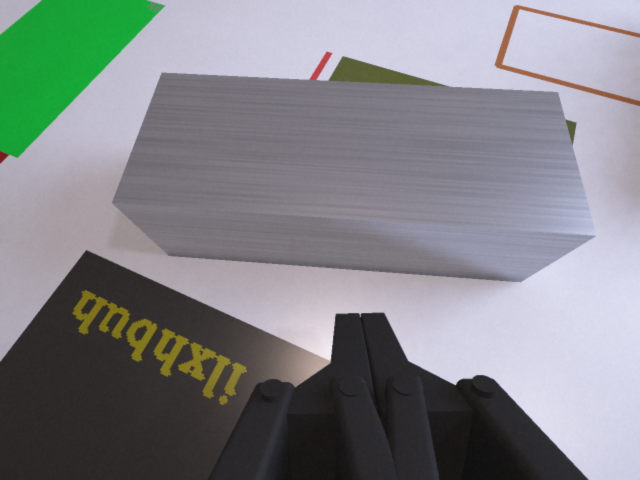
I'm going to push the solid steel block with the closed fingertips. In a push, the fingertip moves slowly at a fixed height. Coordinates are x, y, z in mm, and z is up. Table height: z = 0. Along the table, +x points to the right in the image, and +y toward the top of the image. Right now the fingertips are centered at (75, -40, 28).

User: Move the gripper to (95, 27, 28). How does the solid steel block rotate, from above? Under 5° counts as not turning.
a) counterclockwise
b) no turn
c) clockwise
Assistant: a

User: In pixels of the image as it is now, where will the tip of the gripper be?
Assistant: (405, 157)

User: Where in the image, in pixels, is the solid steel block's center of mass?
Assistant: (347, 180)

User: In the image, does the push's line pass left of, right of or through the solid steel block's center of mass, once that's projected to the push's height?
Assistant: Right of it

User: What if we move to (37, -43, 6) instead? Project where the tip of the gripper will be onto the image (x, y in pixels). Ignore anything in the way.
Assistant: (239, 368)

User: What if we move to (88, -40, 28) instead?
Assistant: (405, 348)
